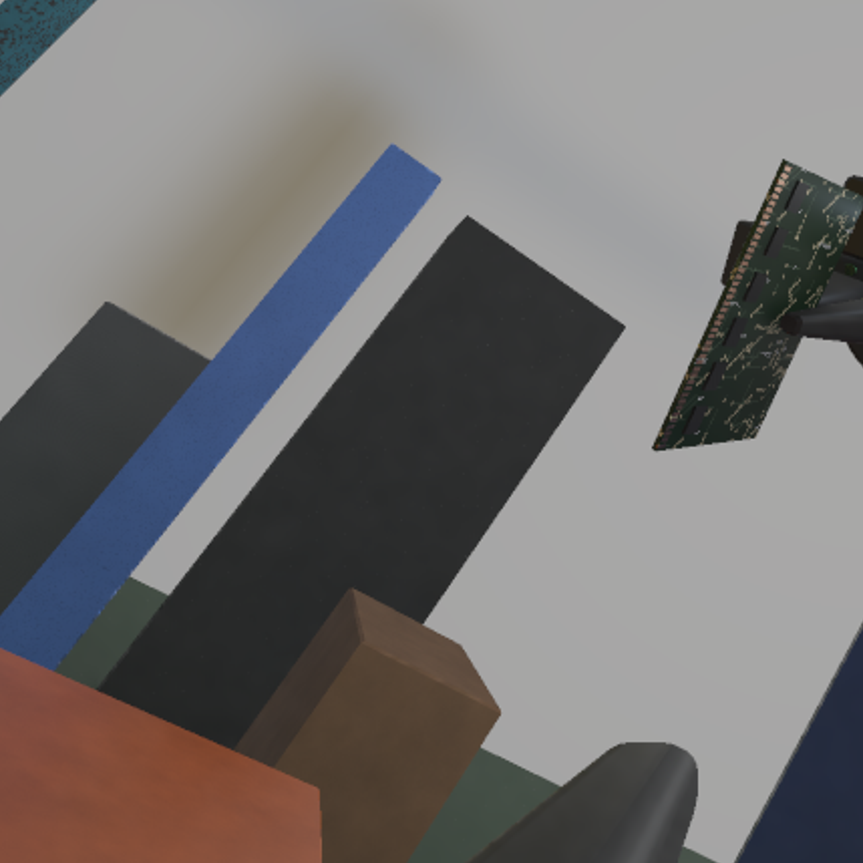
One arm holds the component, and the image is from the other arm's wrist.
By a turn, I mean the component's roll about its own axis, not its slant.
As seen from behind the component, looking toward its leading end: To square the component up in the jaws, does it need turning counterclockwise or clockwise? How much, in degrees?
Clockwise, 6°

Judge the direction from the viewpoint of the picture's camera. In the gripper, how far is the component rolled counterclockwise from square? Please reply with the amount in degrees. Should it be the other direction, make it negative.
-6

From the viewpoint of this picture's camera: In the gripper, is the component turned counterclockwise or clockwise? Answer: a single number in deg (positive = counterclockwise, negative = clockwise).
-6
